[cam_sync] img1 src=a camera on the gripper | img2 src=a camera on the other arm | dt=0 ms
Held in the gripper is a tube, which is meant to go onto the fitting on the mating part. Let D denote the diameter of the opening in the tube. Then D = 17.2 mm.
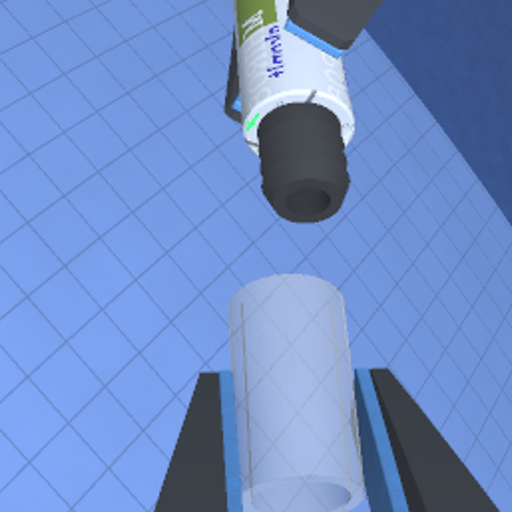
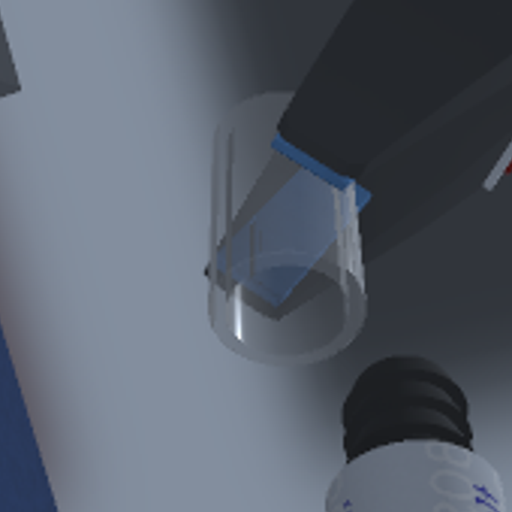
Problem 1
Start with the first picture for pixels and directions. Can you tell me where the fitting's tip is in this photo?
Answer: (308,201)
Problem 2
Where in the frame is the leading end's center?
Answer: (286,305)
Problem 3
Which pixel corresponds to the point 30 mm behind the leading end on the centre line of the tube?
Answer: (297,449)
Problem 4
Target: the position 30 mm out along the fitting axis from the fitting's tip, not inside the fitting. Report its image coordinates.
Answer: (323,338)
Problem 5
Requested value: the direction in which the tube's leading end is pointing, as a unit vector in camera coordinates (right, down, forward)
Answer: [-0.02, -0.92, 0.39]
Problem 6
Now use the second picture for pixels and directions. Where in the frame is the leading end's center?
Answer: (287,312)
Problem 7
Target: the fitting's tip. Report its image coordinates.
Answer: (402,390)
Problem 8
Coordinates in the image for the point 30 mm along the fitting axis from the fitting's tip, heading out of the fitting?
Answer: (385,247)
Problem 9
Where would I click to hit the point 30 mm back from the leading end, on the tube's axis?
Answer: (282,183)
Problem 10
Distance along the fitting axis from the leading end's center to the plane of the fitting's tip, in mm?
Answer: 13.7 mm
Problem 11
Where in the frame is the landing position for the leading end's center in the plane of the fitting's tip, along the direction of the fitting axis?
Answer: (289,381)
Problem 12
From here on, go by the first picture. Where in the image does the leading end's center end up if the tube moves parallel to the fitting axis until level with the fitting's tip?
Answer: (281,248)
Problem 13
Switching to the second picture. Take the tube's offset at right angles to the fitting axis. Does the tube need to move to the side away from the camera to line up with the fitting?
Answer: Yes
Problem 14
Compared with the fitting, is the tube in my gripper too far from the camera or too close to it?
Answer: It's too close to the camera.
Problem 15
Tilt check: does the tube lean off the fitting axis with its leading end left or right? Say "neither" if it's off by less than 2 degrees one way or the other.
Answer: neither
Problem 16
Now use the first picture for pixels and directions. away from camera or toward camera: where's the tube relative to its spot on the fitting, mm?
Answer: away from camera, 13.9 mm
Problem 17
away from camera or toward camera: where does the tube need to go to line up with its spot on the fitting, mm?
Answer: toward camera, 13.9 mm
